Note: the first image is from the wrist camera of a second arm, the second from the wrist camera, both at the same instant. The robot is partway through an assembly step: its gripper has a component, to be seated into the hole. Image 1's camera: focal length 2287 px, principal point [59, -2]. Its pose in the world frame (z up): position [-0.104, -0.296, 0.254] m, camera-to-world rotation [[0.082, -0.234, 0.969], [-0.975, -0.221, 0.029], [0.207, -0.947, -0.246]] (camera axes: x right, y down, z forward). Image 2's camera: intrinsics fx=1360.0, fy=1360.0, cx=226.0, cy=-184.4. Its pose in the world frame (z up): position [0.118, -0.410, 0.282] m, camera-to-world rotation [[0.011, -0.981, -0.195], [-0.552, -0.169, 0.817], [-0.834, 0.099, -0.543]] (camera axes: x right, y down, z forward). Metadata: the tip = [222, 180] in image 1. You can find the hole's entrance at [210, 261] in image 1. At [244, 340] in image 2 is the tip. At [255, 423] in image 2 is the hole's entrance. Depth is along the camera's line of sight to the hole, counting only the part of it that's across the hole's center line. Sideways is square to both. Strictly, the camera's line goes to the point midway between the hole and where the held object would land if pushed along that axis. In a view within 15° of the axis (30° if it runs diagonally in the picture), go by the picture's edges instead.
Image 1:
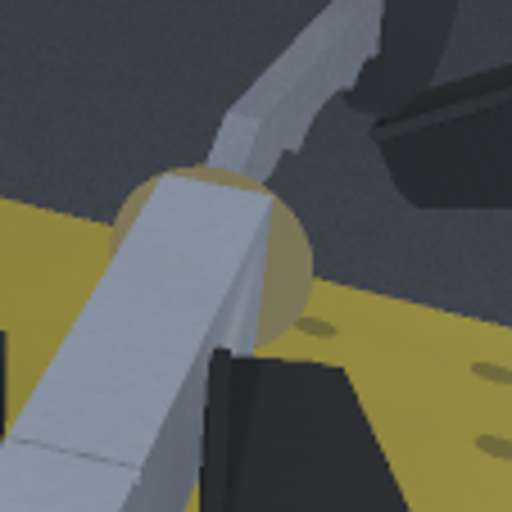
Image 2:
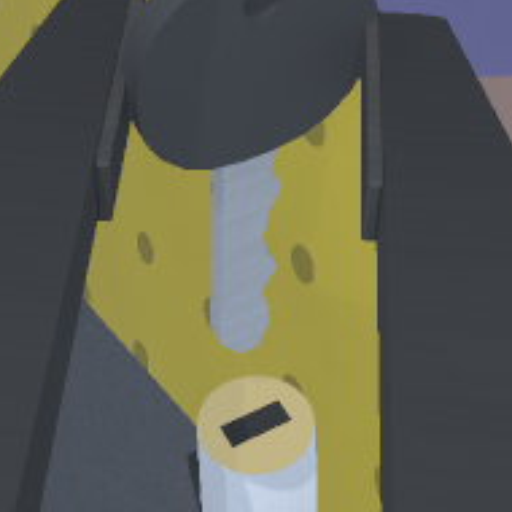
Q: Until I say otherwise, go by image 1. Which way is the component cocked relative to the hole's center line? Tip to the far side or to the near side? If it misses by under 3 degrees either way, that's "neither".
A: Far side

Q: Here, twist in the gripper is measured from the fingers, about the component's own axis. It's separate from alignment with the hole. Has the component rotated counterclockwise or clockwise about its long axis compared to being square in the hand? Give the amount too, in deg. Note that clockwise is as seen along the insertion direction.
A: 31 degrees counterclockwise

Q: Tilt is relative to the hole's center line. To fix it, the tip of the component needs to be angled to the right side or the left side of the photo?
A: It needs to be angled to the right side.

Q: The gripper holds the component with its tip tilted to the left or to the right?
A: The tip is tilted to the left.
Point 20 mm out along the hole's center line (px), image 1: [279, 127]
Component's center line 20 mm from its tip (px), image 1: [324, 66]
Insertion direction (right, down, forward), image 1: [-0.29, 0.35, -0.89]
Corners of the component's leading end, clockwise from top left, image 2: [230, 335], [247, 328], [257, 346], [240, 353]
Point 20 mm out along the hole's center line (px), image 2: [250, 281]
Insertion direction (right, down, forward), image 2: [0.04, 0.90, 0.43]
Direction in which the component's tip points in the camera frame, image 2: [-0.01, 0.83, 0.55]
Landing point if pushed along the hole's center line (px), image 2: [246, 412]
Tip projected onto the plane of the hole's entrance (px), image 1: [183, 253]

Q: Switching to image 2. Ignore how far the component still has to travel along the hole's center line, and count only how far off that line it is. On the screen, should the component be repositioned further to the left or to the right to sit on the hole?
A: It should be repositioned further to the right.

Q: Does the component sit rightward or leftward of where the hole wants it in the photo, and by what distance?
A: Leftward, 1 mm
